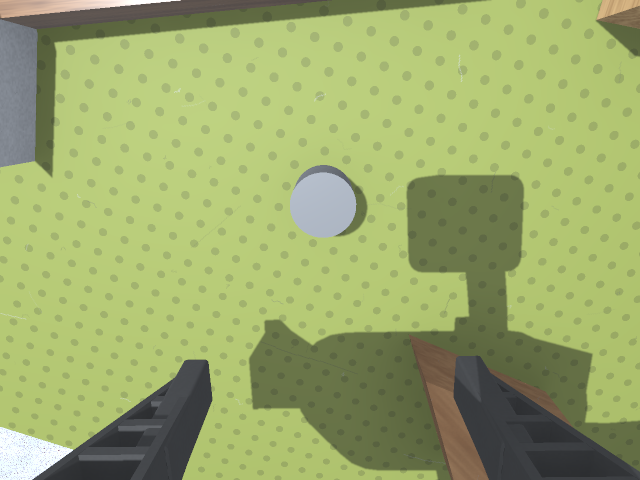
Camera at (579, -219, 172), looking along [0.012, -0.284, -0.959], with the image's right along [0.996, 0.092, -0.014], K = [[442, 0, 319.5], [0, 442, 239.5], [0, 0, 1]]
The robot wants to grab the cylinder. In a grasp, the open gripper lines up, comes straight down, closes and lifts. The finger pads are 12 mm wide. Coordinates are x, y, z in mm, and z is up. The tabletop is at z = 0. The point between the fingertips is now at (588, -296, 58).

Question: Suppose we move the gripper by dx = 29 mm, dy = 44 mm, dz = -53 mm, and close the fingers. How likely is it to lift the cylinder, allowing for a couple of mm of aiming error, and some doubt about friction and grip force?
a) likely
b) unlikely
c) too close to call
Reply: b

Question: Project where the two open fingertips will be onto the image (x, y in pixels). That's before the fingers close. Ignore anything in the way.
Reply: (323, 207) and (512, 203)

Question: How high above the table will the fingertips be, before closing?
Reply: 5 mm

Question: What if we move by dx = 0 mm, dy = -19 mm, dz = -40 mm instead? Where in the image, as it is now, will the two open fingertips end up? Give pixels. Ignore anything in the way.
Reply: (235, 361) and (417, 358)

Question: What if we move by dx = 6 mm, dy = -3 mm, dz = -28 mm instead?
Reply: (247, 343) and (447, 340)

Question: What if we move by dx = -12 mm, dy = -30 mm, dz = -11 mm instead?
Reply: (182, 434) and (395, 431)
